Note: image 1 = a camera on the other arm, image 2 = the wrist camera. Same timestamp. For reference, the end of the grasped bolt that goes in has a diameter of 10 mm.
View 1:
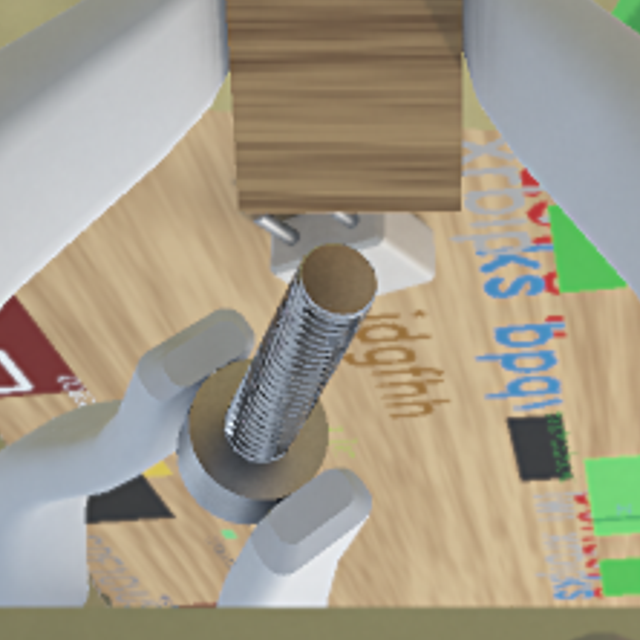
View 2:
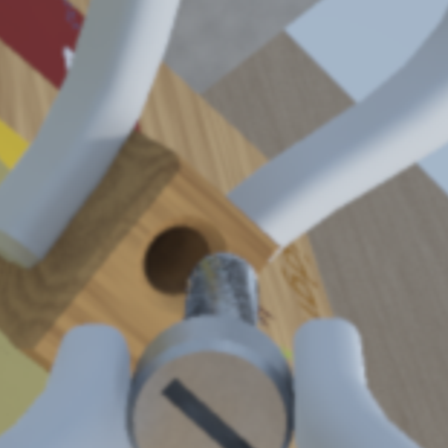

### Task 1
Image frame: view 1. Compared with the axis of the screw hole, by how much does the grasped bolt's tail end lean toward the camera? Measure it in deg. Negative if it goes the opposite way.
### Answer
-20
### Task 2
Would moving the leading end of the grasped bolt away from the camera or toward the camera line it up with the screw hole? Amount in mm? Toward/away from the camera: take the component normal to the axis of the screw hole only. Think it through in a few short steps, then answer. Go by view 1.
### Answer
View 1: tip at [338, 278], screw hole at [353, 153]
View 2: tip at [223, 286], screw hole at [182, 264]
Let g be the gap along the axis, d the offset away from view 1's camera, and s the offset to the right in view 1
s ≈ -2.0 mm
In view 1 it looks 14.2 mm out along the axis: 0.8 g - 0.59 d = 14.2
In view 2 it looks -0.8 mm across the axis (down is positive): 0.99 d + 0.15 s = -0.8
Solving: g = 17.4 mm, d = -0.5 mm
=> Away, 0.5 mm
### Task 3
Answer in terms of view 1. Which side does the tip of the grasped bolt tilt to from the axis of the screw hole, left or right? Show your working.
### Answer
Tip at [338, 278]
30 mm back along its center line: [275, 397]
If it were straight, that would be at [345, 471]
The difference has a component of 68.5 px left
At about 7.93 px/mm, that's 68.5 / 7.93 = 8.6 mm
Its tail end leans asin(8.6 / 30) = 17° that way, so its tip points right
=> Right
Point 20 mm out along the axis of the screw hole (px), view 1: [356, 293]
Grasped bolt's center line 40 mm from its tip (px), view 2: [212, 396]
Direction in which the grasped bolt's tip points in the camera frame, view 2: [-0.01, -0.28, 0.96]
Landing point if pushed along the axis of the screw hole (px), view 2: [176, 253]
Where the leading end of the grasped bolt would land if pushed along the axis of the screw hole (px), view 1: [335, 157]
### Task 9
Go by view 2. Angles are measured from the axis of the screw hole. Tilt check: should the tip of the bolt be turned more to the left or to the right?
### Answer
left
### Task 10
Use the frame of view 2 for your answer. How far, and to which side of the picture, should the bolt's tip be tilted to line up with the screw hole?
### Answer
26° to the left
